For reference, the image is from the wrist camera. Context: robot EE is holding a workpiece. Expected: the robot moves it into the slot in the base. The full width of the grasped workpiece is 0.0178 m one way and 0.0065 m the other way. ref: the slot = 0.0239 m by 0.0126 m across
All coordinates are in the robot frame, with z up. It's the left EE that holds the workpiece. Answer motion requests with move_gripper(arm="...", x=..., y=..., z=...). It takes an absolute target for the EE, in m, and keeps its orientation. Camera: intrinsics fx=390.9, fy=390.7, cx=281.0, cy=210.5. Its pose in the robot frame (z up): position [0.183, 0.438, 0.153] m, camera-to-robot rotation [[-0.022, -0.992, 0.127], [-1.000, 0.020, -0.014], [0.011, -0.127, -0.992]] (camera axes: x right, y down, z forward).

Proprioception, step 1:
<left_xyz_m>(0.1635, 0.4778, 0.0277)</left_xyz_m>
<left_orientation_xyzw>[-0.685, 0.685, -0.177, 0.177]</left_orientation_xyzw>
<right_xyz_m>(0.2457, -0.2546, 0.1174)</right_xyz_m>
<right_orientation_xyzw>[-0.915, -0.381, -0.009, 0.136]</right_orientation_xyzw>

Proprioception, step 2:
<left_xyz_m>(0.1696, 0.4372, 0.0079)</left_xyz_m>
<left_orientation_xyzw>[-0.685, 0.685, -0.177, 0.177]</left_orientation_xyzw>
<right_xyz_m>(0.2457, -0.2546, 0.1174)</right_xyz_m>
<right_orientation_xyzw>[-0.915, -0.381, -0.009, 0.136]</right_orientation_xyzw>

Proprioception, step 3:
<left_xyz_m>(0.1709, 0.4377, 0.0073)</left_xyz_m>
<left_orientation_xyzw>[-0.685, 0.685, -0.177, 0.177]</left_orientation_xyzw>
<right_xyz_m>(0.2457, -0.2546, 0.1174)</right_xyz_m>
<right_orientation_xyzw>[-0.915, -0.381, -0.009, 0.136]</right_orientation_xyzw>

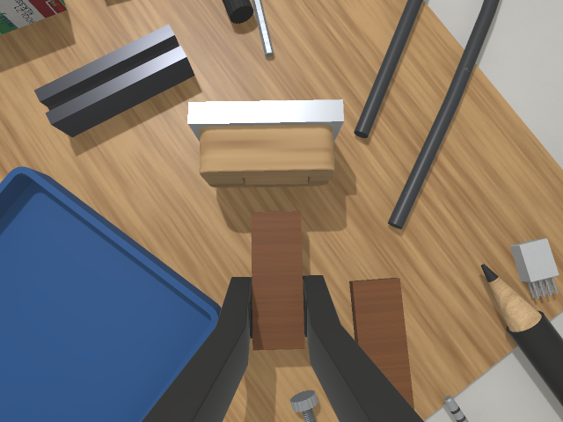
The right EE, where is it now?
(0.2457, -0.2546, 0.1174)
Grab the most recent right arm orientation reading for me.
[-0.915, -0.381, -0.009, 0.136]
